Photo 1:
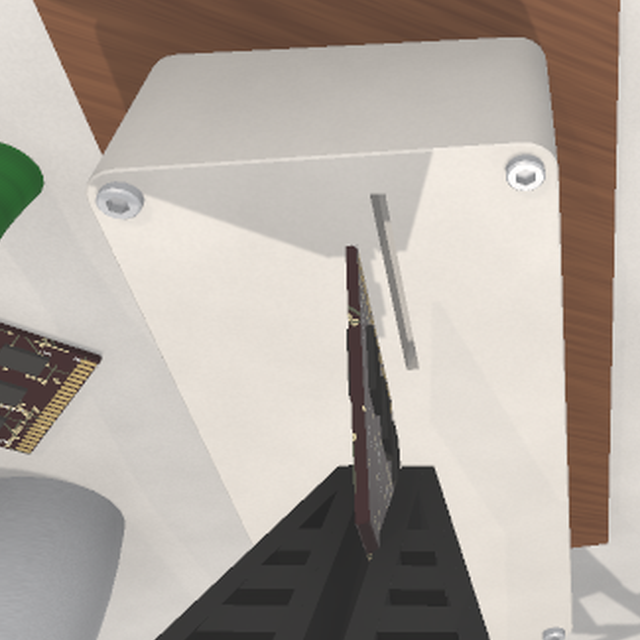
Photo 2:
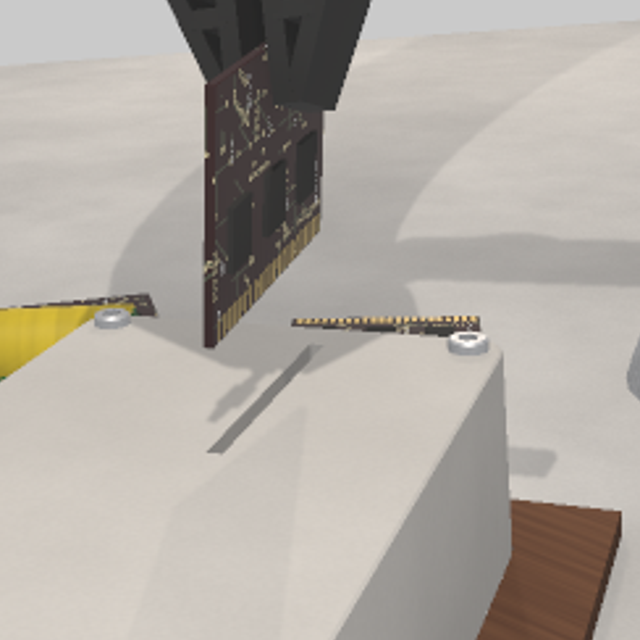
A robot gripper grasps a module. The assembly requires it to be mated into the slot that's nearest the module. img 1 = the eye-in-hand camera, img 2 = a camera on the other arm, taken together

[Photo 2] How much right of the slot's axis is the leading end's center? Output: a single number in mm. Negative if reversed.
+0.5

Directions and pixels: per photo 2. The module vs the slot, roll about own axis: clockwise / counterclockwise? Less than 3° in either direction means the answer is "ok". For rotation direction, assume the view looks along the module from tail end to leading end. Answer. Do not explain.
ok

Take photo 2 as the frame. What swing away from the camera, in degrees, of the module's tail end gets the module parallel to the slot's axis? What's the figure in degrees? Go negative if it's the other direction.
+9

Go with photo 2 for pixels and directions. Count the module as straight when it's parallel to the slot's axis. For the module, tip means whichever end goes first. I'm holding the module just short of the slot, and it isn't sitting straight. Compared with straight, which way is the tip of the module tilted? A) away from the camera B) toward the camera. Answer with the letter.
A

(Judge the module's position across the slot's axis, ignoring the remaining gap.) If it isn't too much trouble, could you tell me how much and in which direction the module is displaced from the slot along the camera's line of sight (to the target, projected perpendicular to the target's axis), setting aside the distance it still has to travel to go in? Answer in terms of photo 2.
6.9 mm away from the camera

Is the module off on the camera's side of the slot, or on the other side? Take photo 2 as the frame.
the other side

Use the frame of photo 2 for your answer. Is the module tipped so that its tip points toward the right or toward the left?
Its tip points toward the left.

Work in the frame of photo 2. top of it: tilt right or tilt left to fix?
left
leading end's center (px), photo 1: [371, 332]
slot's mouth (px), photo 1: [396, 289]
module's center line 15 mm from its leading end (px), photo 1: [376, 417]
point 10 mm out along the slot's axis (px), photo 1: [392, 333]
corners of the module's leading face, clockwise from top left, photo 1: [345, 247], [357, 245], [391, 399], [382, 401]
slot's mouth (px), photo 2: [270, 393]
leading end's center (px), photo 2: [266, 285]
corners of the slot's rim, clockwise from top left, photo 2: [310, 344], [324, 345], [222, 454], [205, 452]
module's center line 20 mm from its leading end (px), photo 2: [268, 164]
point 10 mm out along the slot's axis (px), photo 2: [266, 329]
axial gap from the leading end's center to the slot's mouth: 14.8 mm
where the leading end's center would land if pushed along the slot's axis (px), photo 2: [272, 377]
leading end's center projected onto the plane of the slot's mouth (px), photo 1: [380, 265]

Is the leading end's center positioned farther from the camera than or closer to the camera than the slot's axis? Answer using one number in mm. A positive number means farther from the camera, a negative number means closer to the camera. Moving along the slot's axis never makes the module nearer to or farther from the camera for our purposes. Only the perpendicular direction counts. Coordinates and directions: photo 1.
-6.0
